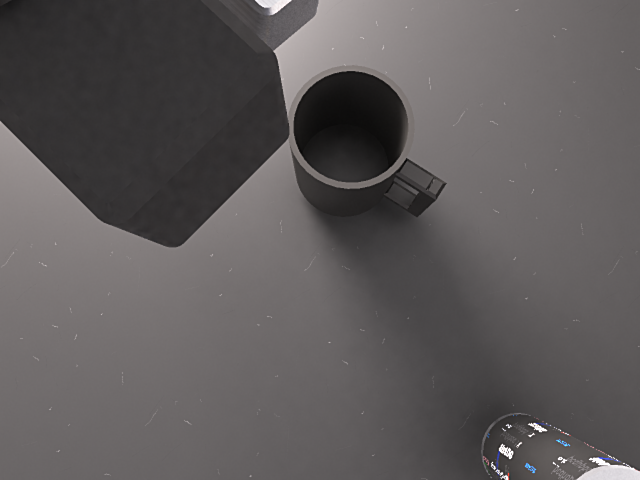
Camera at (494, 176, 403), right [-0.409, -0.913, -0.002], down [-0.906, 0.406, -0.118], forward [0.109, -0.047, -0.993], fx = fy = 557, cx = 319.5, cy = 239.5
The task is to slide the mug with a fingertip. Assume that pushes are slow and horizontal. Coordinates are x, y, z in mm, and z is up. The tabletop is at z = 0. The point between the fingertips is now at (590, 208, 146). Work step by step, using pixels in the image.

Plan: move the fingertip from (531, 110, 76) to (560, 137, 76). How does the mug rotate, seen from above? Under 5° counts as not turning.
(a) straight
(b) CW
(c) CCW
Center of mass: (354, 157)
Path: (396, 204) to (334, 179)
Looking along the push, its line passes 26 mm left of the center of mass.
Pushing on the left turns it clockwise.
Answer: b
